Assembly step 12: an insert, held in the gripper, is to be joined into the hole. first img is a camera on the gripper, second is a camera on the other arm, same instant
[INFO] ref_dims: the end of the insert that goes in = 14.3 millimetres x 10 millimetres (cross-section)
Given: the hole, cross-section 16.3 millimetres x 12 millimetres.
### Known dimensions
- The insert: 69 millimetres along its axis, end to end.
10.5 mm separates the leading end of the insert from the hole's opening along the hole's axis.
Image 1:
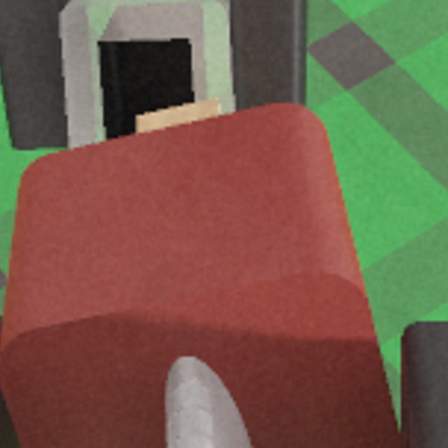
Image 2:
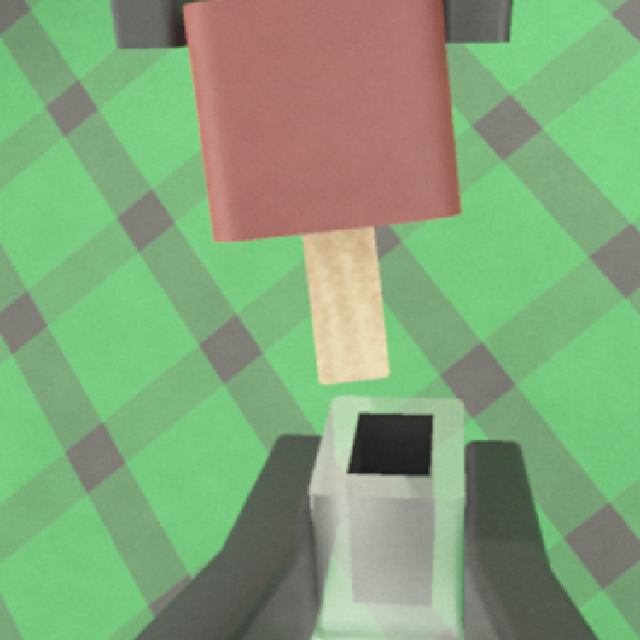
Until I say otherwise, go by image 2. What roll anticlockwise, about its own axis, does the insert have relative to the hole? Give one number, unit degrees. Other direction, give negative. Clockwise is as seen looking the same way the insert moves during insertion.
10
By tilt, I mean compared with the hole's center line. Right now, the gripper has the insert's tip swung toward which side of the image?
Right
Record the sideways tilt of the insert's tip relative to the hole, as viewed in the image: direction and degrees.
Right, 4°
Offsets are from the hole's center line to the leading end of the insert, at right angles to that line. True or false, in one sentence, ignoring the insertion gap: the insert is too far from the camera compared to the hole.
True, it is too far from the camera.
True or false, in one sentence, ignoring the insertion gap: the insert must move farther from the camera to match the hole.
False, it must not move farther from the camera.
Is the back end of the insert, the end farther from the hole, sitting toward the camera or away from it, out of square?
Away from it
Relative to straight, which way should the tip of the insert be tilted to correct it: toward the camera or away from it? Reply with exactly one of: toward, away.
away
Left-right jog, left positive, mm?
-5.6 mm
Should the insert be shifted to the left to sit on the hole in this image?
No
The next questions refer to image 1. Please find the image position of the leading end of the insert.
(190, 153)
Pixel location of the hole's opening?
(147, 101)
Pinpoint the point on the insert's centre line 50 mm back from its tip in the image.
(211, 425)
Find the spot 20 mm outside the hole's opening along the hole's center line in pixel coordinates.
(131, 147)
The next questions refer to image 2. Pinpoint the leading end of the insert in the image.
(352, 367)
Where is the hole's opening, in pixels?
(392, 442)
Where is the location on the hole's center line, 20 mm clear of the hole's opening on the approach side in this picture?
(389, 323)
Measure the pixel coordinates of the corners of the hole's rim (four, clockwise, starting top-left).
(358, 412), (434, 414), (430, 477), (346, 474)
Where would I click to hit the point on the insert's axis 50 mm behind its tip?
(315, 32)
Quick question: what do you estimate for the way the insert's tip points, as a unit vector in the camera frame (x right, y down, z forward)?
[0.11, 0.99, 0.12]
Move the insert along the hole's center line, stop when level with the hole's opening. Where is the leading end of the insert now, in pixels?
(355, 426)
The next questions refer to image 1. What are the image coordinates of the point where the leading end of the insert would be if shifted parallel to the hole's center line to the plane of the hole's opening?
(196, 129)
